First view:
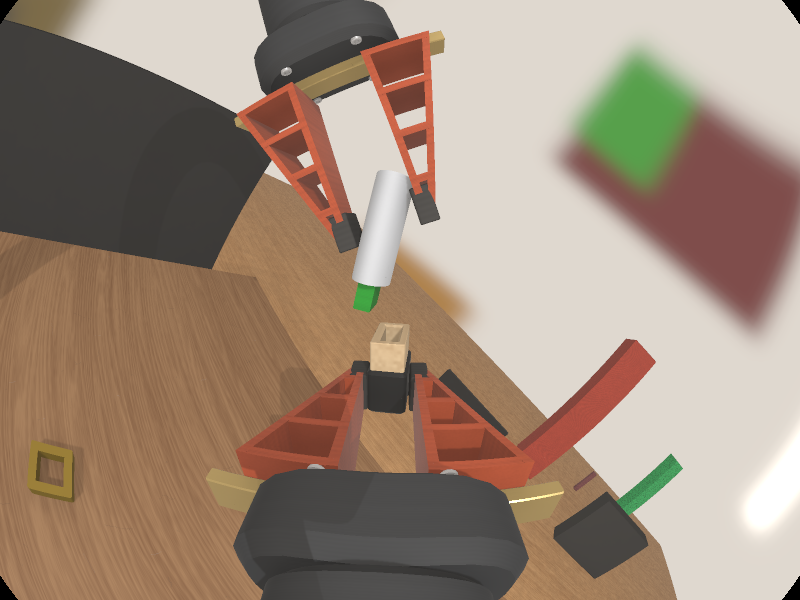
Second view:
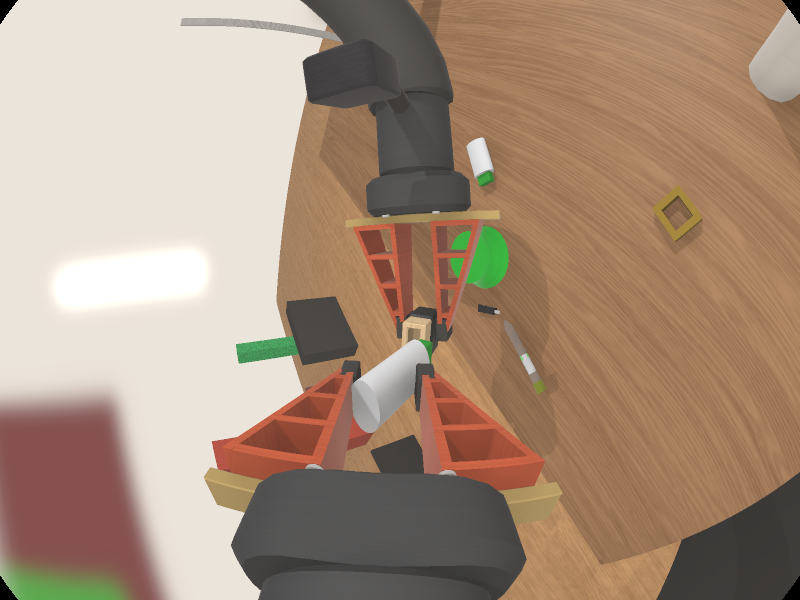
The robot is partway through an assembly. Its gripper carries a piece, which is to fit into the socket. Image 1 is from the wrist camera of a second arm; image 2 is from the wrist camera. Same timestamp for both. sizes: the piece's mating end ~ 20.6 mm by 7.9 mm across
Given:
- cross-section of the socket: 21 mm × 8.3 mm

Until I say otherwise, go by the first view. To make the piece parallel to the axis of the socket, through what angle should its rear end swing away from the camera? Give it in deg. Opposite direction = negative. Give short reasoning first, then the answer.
If it were straight, the piece would be seen about 74° from end-on
It's seen about 76° from end-on
Its rear end leans 76 - 74 = 2° farther from the camera, so its tip points closer to the camera
So: -2

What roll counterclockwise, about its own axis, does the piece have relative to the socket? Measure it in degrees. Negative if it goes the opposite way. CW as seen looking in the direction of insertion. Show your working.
Across its tip, its midline runs from [358, 304] to [372, 308]
Matched to the socket, that would run from [358, 304] to [372, 308]
So it's rolled about 0°
So: 0

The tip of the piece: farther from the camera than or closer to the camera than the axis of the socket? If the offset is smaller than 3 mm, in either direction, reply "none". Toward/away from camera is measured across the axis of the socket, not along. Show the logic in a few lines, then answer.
The first view: tip at [365, 306], socket at [391, 332]
The second view: tip at [426, 354], socket at [412, 344]
Let g be the gap along the axis, d the offset away from the first view's camera, and s the offset to the right in the first view
s ≈ -12.9 mm
In the first view it looks 12.3 mm out along the axis: 0.93 g + 0.36 d + 0.02 s = 12.3
In the second view it looks 10.7 mm across the axis (right is positive): 0.69 d - 0.72 s = 10.7
Solving: g = 12.7 mm, d = 2.0 mm
So: none

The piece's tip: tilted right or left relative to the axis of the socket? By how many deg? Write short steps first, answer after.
Tip at [365, 306]
50 mm back along its center line: [389, 204]
If it were straight, that would be at [367, 201]
The difference has a component of 22.3 px right
At about 2.16 px/mm, that's 22.3 / 2.16 = 10.3 mm
Its rear end leans asin(10.3 / 50) = 12° that way, so its tip points left
So: 12 deg left

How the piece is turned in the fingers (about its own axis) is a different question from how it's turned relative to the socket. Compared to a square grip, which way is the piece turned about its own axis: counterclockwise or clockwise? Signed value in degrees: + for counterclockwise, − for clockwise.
2
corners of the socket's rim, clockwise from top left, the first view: [386, 324], [401, 325], [397, 341], [379, 339]
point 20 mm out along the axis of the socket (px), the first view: [392, 293]
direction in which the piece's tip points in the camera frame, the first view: [-0.24, 0.95, 0.20]
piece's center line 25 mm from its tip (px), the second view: [405, 372]
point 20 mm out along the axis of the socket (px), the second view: [402, 355]
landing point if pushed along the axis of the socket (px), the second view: [431, 347]
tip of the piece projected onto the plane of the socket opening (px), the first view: [365, 330]

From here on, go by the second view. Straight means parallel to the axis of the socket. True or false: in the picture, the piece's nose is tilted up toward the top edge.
True

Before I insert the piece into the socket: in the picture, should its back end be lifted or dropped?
Lifted
